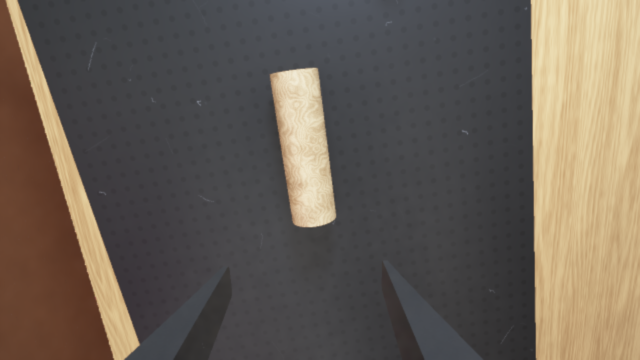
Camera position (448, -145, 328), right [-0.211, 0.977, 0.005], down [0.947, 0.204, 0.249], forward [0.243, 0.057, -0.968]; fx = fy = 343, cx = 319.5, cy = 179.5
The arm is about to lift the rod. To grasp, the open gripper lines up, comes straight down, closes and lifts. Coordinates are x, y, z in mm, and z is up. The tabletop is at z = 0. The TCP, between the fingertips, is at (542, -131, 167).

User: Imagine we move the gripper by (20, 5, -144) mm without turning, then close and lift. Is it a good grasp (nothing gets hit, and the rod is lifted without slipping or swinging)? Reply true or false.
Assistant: true

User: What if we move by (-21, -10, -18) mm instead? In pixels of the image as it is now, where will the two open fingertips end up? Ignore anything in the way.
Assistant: (227, 225) and (368, 220)

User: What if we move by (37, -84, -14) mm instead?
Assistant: (82, 295) and (219, 290)

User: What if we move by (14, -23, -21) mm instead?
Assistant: (197, 273) and (330, 268)

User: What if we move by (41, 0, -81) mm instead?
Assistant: (248, 271) and (349, 267)
